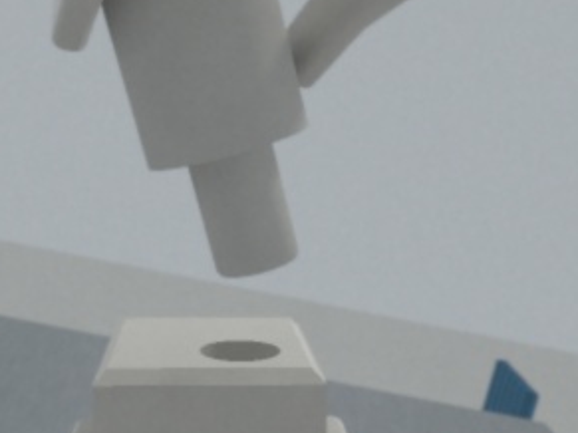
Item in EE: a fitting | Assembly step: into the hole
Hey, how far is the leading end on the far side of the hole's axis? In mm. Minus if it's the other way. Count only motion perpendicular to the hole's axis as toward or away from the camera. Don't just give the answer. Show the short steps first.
Leading end at x=258, y=263, hole at x=239, y=350
Gap along the axis ≈ 15.6 mm
Pushed straight in, it lands at x=257, y=368
Its miss has a component of 18.0 px nearer to the camera
Scale that way ≈ 1.76 px/mm
Offset = 18.0 / 1.76 = 10.2 mm
Final answer: -10.2

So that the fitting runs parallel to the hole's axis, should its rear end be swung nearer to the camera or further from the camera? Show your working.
If it were straight, the fitting would be seen about 81° from end-on
It's seen about 76° from end-on
Its rear end leans 81 - 76 = 5° nearer to the camera, so its leading end points further from the camera
Final answer: further
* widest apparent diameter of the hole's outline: 81 px
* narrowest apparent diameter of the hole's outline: 21 px
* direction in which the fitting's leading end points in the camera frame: [0.27, 0.93, 0.26]
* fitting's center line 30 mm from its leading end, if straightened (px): x=259, y=46
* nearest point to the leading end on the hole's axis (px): x=240, y=252
